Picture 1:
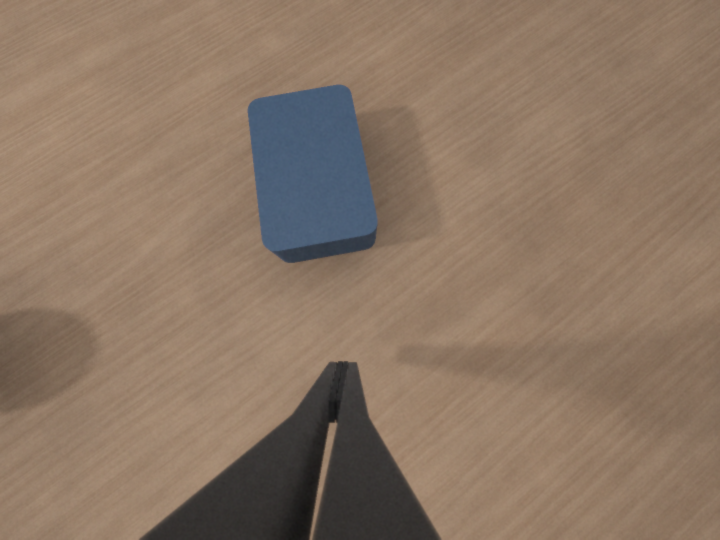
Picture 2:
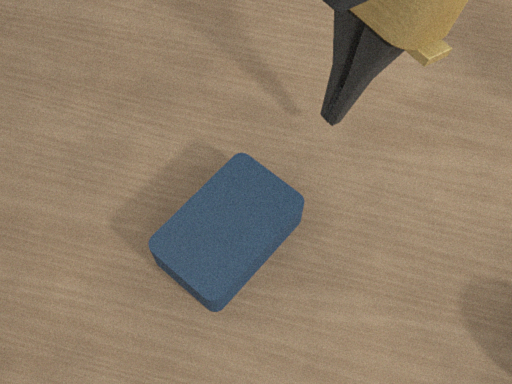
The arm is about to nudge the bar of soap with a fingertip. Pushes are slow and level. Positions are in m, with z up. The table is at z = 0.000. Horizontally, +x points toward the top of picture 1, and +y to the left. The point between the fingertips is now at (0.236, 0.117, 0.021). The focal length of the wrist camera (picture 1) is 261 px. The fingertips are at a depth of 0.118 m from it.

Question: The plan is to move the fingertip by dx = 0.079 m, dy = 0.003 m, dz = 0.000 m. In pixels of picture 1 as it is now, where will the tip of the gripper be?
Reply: (338, 206)

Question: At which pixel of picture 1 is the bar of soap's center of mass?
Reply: (314, 176)

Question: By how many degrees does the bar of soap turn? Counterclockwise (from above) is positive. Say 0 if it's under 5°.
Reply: 6

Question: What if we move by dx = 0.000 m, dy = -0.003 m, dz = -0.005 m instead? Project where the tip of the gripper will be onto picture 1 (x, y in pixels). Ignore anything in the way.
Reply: (349, 367)

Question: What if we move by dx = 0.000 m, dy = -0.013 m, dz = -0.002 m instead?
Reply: (370, 368)
